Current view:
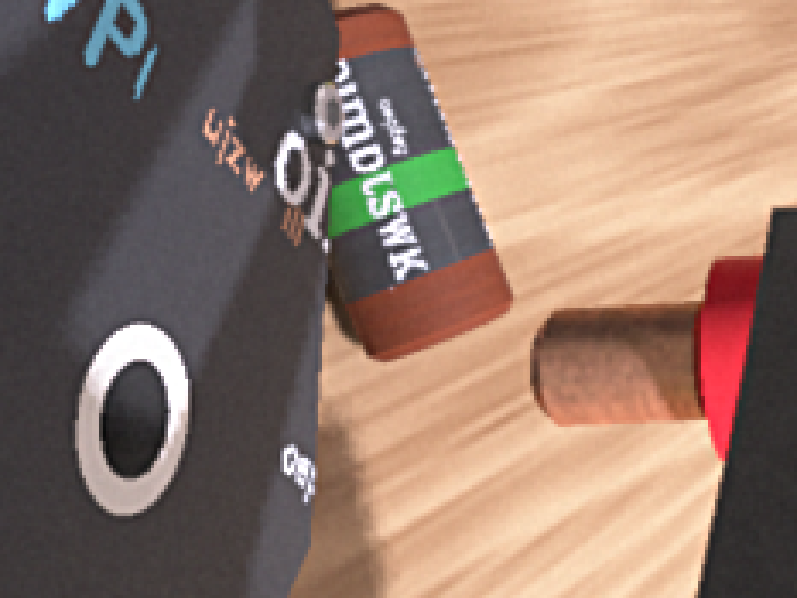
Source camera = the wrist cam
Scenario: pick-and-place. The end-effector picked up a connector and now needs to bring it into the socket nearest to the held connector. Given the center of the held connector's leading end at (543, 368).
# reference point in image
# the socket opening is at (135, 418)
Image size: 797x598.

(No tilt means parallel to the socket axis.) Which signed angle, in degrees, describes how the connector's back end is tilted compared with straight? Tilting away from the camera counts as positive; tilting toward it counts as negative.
-4°
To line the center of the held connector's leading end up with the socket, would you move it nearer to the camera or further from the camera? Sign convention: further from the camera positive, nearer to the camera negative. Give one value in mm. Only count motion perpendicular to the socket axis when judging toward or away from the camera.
-0.6
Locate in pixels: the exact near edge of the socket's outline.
(98, 420)
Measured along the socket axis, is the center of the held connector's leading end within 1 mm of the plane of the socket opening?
no
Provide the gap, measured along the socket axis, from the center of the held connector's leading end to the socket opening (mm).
31.6
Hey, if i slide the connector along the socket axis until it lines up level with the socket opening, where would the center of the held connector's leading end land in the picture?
(143, 377)
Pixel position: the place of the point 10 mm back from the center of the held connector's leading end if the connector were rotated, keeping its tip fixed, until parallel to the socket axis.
(673, 365)
